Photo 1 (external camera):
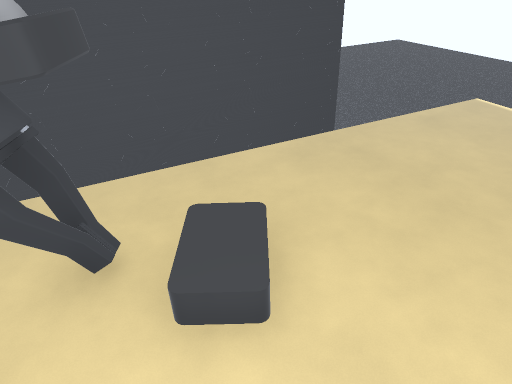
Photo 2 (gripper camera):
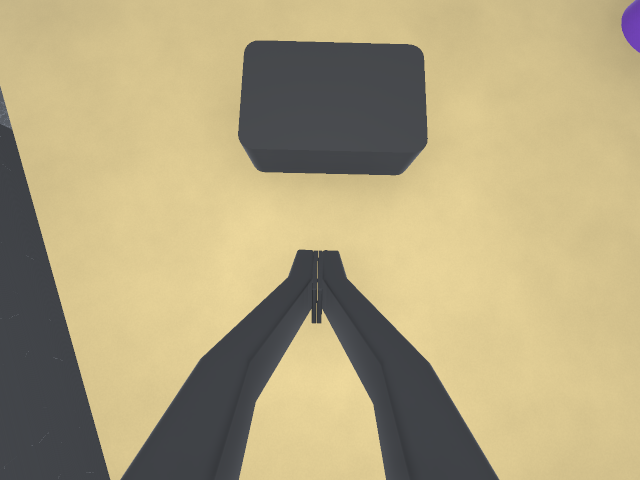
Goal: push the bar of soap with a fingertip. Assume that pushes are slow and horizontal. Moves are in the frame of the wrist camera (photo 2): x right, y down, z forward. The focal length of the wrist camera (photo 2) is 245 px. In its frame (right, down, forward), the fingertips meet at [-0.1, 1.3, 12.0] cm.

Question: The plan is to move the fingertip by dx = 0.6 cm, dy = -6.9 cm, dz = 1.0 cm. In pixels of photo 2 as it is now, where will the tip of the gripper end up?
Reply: [329, 133]

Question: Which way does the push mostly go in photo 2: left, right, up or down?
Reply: up

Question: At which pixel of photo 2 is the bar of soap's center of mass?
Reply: [332, 112]

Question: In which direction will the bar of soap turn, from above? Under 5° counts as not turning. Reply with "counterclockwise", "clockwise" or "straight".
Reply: straight

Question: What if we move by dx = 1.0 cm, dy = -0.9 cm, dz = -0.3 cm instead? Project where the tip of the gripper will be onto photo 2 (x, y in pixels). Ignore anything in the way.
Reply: [338, 248]

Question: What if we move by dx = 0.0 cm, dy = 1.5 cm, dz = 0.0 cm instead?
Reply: [317, 296]

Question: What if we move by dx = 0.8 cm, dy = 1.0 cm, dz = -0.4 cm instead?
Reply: [334, 287]
